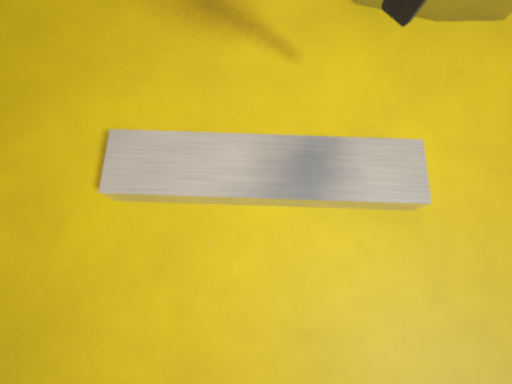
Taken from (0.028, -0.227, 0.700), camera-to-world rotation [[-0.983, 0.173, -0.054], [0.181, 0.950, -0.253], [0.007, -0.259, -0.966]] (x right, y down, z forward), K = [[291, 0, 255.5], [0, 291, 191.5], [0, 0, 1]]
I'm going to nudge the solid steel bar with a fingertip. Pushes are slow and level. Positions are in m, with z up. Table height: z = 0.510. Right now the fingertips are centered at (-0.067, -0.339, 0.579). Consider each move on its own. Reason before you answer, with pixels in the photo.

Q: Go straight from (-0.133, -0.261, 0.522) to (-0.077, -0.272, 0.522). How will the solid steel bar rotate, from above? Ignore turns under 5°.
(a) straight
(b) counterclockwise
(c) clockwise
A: Center of mass: (265, 170)
Path: (488, 171) to (400, 170)
Looking along the push, its line passes 0.001 m right of the center of mass.
That leaves almost no lever to turn it.
Answer: a

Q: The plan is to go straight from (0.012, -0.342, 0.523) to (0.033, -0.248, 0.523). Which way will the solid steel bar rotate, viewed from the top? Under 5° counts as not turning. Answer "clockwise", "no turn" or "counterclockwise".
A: Center of mass: (265, 170)
Path: (245, 96) to (239, 236)
Looking along the push, its line passes 0.015 m right of the center of mass.
Pushing on the right turns it counterclockwise.
Answer: counterclockwise

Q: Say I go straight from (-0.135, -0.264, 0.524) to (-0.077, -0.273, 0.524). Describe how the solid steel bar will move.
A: Center of mass: (265, 170)
Path: (491, 165) to (401, 167)
The line of the push goes through the center of mass.
That leaves almost no lever to turn it.
Answer: It slides along with almost no turn.

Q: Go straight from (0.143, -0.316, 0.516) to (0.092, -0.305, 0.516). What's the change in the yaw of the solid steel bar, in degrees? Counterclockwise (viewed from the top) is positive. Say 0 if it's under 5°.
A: Center of mass: (265, 170)
Path: (59, 166) to (137, 168)
The line of the push goes through the center of mass.
That leaves almost no lever to turn it.
Answer: 0
